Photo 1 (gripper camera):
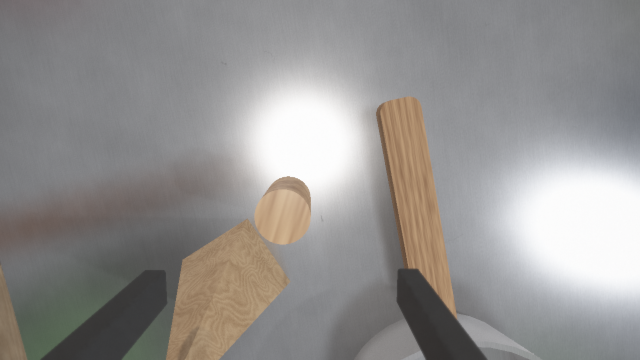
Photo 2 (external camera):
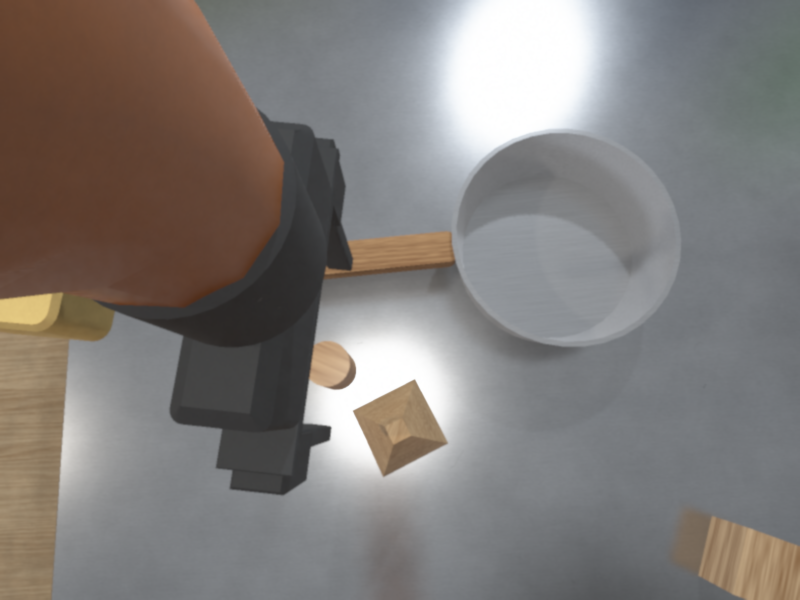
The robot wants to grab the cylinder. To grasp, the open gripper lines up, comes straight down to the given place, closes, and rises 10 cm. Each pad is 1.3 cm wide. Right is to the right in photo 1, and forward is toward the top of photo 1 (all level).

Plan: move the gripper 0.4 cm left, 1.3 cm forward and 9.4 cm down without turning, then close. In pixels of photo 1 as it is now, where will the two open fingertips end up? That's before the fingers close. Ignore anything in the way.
(217, 201) and (355, 201)

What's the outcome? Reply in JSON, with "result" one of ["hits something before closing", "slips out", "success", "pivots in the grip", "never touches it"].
{"result": "success"}

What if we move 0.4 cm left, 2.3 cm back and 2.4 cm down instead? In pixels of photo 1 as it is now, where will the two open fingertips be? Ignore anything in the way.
(181, 315) and (373, 313)

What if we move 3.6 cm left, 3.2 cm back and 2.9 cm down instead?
(114, 330) and (300, 329)
